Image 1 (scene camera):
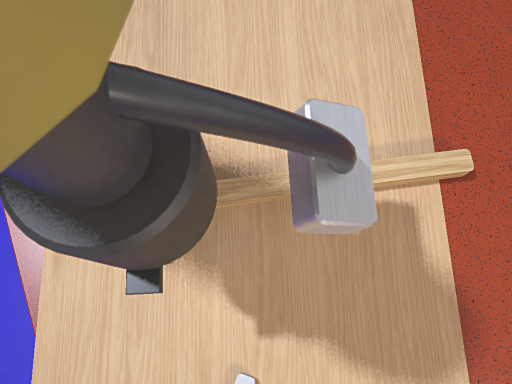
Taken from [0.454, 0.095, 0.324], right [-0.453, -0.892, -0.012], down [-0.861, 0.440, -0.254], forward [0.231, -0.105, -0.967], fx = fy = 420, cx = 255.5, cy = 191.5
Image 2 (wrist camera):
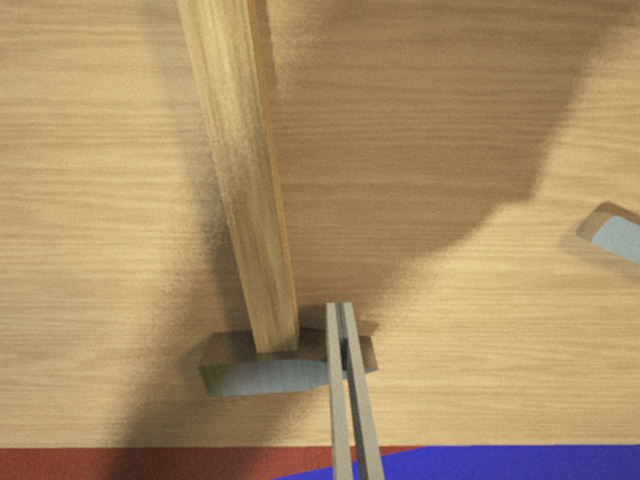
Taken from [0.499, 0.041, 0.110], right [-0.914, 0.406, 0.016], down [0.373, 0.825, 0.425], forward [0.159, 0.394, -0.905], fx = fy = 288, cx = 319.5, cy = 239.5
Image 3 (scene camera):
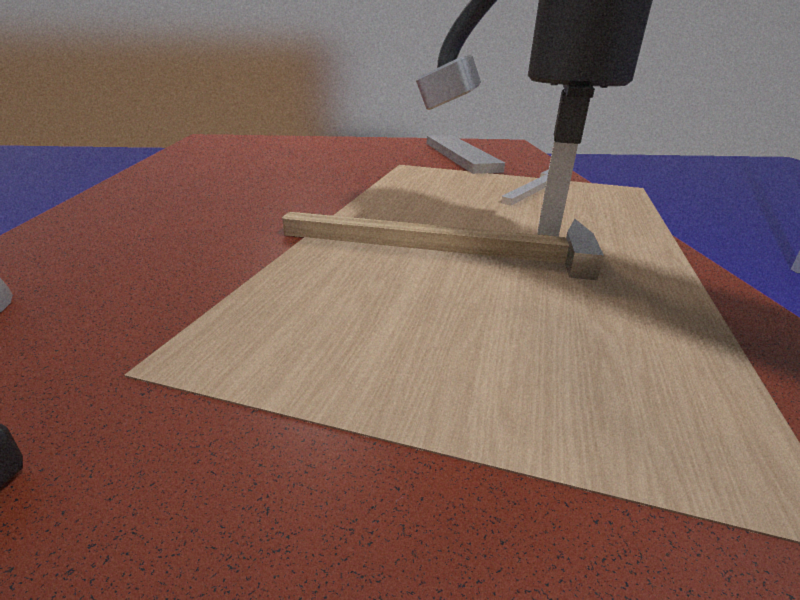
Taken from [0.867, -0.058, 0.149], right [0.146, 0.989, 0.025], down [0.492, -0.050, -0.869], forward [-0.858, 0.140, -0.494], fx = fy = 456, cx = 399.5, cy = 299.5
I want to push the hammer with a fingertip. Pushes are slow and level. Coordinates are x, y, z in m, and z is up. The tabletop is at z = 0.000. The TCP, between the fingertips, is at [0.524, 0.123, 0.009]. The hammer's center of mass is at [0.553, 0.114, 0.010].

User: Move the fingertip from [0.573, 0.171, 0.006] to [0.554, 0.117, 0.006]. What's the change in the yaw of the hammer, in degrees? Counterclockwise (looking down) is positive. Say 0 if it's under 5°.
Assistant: 0
